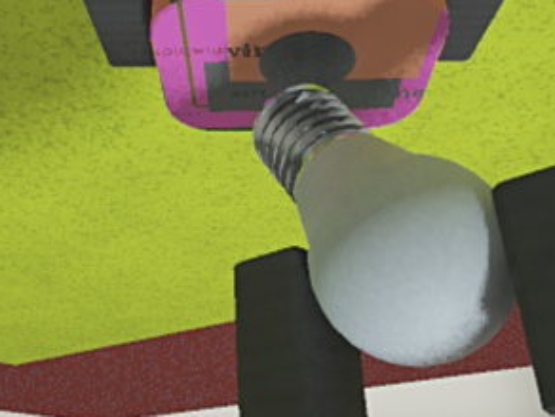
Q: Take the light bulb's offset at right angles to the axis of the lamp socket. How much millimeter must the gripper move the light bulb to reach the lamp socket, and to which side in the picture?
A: 2.5 mm to the right

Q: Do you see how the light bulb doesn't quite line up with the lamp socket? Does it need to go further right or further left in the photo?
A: It needs to go further right.

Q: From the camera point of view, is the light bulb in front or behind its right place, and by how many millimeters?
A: Behind, 1.6 mm

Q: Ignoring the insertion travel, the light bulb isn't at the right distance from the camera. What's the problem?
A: It's too far from the camera.

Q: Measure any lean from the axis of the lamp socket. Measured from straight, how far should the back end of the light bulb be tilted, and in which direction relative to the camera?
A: 21.7°, away from the camera

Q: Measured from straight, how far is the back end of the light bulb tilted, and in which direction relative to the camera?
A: 21.7°, toward the camera

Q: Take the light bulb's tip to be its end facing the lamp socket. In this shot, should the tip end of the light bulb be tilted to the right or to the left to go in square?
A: It should be tilted to the right.

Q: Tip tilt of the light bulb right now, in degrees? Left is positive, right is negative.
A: +25.2°

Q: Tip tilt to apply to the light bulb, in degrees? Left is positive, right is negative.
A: -25.2°
